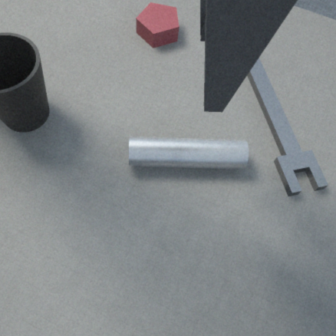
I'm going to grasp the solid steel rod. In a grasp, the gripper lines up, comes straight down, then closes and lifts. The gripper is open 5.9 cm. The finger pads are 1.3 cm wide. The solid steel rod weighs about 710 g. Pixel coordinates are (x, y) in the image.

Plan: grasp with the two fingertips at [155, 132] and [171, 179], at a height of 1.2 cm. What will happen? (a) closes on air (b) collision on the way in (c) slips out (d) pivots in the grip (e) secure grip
d
